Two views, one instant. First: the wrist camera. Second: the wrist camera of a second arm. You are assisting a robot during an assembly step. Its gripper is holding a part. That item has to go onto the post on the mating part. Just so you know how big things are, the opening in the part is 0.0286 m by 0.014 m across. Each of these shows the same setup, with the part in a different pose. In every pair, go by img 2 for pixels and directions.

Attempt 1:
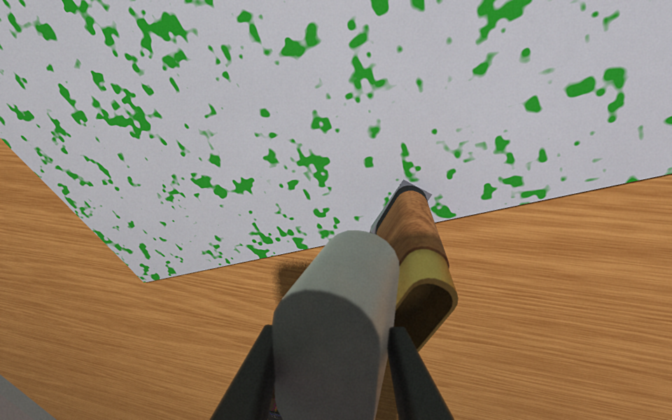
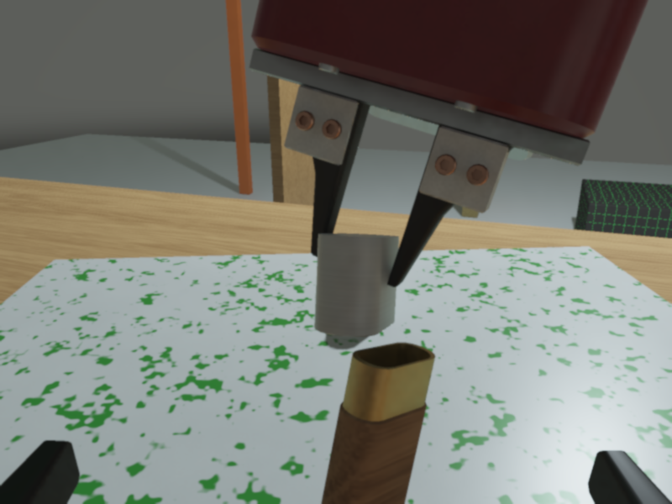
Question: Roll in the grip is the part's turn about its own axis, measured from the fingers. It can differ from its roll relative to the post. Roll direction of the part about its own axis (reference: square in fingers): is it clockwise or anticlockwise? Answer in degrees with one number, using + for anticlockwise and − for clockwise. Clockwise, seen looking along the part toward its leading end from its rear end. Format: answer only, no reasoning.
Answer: -1

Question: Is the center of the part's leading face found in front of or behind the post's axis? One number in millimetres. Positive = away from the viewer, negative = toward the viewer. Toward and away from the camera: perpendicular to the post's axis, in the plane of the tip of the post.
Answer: 11

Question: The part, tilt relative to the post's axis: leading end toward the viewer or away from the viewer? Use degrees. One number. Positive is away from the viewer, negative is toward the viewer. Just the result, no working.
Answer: -6

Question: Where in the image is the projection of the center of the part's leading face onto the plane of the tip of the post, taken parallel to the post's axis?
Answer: (354, 332)

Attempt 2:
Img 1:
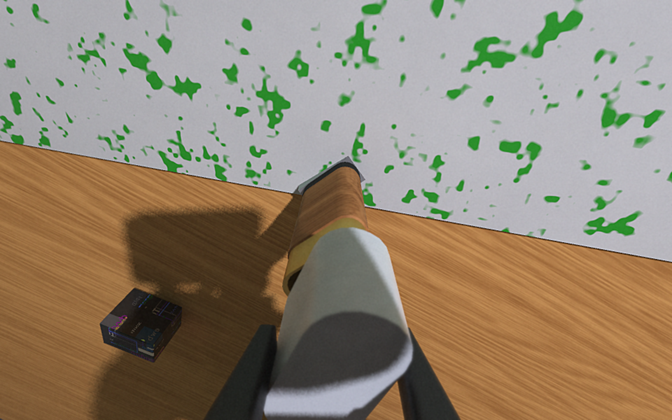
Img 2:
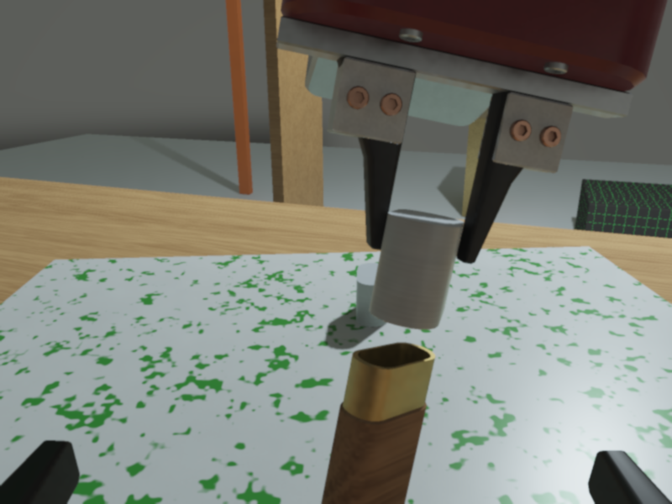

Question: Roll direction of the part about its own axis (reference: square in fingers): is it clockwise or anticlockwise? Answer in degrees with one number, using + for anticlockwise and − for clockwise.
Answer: -24

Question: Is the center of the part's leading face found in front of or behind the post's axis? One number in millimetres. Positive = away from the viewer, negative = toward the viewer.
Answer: 6

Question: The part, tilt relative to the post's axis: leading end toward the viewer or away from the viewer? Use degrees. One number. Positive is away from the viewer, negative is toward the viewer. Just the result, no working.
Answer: 0

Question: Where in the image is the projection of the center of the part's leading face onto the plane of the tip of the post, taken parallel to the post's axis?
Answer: (400, 348)
